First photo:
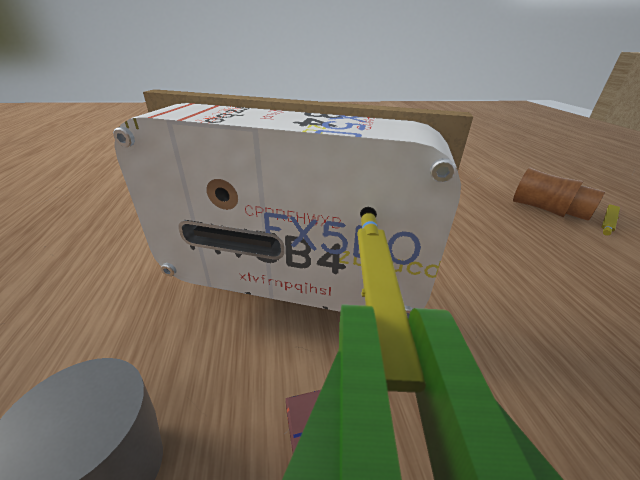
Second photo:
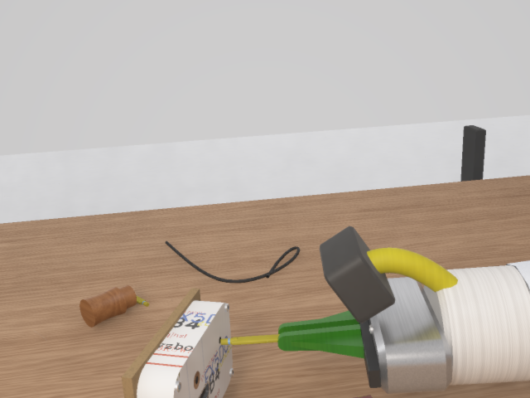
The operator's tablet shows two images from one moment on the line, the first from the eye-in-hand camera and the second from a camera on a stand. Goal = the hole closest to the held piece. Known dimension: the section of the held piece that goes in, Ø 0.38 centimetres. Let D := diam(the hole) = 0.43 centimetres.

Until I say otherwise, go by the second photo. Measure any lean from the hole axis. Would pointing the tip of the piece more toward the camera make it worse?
Yes
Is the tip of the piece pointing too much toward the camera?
Yes
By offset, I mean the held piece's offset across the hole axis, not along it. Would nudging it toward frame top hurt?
No
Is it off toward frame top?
No
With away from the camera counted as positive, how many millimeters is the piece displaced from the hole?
0.8 mm
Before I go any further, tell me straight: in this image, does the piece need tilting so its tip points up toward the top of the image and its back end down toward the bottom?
Yes
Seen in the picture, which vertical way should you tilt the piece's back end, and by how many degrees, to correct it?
Down, 8°
